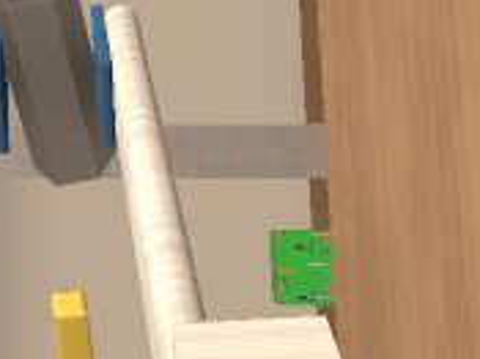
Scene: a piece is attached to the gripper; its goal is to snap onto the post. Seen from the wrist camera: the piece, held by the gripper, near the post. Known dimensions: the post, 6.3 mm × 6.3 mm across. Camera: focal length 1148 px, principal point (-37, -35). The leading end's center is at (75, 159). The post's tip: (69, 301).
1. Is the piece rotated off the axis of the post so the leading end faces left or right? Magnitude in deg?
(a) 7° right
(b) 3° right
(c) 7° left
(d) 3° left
a
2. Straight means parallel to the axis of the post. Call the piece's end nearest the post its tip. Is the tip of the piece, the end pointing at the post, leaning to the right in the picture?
Yes
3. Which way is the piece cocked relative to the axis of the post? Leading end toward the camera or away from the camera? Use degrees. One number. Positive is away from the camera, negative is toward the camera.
3
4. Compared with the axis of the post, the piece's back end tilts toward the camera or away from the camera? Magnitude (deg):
Toward, 3°
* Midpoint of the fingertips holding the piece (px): (48, 47)
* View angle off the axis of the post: 47°
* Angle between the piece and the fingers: 86°
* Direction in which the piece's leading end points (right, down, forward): [0.25, 0.84, 0.47]
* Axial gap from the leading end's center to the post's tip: 3.40 cm
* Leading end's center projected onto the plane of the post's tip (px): (92, 307)
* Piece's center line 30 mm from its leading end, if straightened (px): (58, 9)
